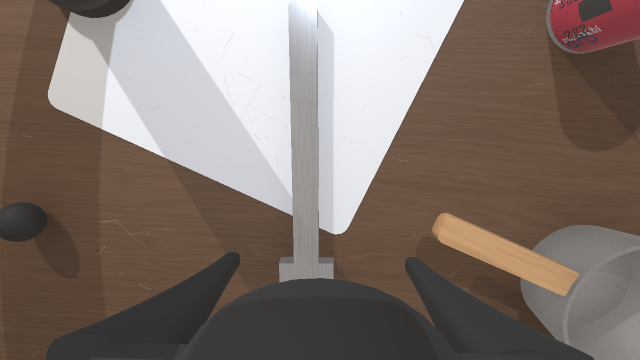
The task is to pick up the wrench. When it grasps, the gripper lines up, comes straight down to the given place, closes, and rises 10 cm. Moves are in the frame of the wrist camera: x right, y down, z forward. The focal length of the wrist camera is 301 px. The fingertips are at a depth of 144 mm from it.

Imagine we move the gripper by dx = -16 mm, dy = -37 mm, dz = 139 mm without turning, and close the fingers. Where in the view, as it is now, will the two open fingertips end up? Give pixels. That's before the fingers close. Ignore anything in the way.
[261, 180] and [345, 183]

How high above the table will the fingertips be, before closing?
7 mm

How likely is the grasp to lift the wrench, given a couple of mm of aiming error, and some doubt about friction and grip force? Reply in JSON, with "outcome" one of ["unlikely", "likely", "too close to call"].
{"outcome": "likely"}

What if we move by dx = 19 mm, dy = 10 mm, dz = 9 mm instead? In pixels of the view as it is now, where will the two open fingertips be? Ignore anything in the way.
[282, 273] and [438, 278]

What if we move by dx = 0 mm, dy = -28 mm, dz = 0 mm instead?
[240, 200] and [405, 204]

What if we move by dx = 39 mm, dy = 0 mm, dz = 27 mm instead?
[321, 246] and [460, 250]

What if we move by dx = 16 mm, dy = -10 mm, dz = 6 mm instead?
[275, 236] and [434, 240]

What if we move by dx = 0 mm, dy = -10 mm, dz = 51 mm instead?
[260, 223] and [382, 226]

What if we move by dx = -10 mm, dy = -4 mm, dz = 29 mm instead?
[235, 239] and [372, 243]
